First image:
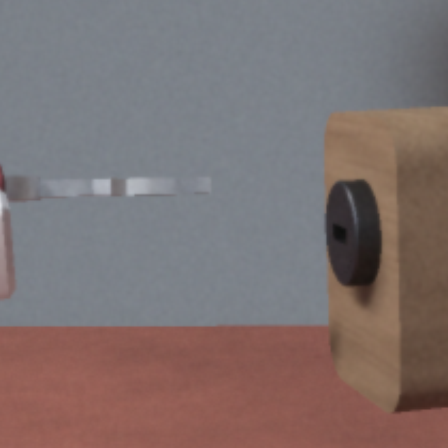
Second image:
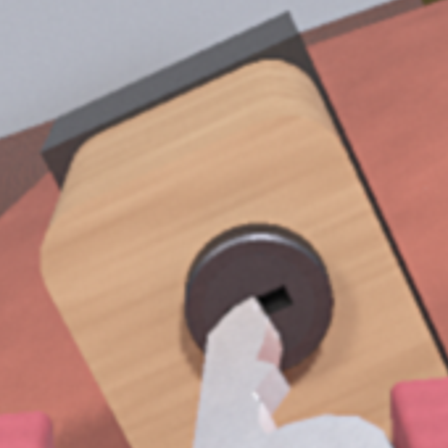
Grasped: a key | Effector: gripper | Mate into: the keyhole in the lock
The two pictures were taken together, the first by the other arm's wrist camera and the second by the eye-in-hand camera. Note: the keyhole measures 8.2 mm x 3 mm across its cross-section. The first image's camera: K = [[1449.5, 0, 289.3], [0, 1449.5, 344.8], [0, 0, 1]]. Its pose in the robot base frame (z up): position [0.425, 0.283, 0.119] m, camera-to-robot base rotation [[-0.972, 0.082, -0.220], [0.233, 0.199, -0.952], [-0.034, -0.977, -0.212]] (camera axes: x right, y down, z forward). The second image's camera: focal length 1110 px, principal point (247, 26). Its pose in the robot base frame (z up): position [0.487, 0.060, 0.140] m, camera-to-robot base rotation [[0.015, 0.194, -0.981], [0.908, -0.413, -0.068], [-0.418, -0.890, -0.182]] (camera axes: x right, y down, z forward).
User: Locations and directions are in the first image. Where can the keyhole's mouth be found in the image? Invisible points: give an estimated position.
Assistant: (340, 234)
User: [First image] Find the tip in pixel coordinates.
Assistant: (209, 185)
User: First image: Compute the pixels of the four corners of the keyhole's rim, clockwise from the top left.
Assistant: (333, 223), (347, 228), (347, 245), (333, 239)
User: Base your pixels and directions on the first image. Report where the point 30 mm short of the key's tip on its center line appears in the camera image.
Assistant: (30, 188)
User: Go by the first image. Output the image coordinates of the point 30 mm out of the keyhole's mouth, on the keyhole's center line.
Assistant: (173, 246)
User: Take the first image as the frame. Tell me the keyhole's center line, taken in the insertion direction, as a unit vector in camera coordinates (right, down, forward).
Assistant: [0.96, -0.09, 0.25]
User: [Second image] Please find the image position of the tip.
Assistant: (250, 313)
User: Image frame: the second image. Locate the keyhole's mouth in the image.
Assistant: (259, 307)
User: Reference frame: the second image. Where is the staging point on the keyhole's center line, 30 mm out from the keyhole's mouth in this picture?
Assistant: (276, 438)
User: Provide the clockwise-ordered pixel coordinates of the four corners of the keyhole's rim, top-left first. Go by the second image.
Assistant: (224, 311), (284, 283), (294, 304), (234, 330)
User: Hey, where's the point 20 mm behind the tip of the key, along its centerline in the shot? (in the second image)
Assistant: (244, 414)
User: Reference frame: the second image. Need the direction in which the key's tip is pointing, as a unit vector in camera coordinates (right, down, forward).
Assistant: [0.03, -0.17, 0.98]
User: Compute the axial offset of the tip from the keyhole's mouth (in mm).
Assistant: 23.6 mm
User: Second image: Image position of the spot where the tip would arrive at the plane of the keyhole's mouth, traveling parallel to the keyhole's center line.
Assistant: (241, 229)
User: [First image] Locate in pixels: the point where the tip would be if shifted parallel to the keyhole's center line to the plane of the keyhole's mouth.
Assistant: (342, 177)
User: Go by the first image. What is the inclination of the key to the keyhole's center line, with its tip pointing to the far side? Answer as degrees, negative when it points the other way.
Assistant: -3
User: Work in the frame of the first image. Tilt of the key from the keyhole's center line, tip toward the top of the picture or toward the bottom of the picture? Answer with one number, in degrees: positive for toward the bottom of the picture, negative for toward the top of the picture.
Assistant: 3
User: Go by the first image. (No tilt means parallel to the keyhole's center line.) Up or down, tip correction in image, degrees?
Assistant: Up 3°
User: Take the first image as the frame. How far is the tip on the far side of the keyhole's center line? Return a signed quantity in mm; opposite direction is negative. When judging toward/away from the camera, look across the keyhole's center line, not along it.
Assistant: -3.5
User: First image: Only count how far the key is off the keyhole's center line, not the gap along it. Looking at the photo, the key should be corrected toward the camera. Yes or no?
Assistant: No
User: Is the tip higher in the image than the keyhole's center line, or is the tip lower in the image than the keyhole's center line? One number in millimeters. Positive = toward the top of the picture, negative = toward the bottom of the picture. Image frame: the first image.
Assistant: 9.9
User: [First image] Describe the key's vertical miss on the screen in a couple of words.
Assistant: Too far up
